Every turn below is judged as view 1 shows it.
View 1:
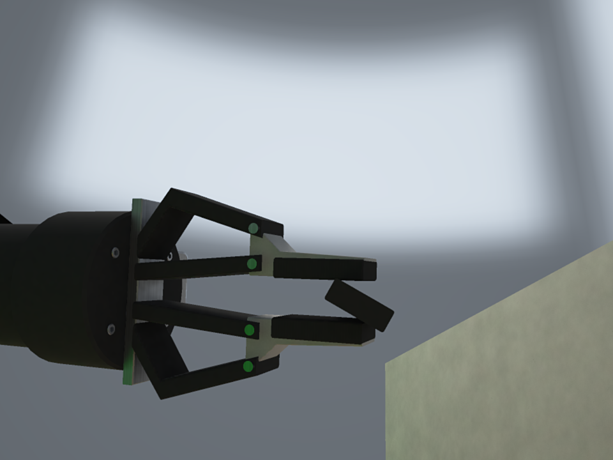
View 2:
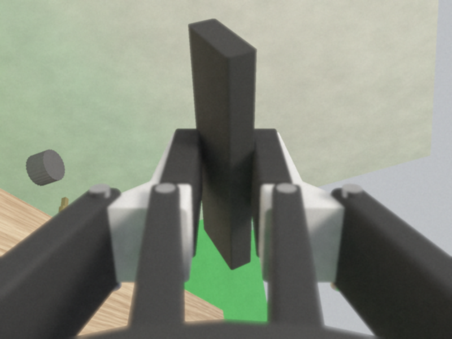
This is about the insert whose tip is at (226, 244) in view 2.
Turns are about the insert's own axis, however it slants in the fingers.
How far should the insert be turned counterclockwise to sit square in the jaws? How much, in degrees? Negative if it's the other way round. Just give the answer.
28
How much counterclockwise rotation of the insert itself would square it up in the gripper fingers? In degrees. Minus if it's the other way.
28
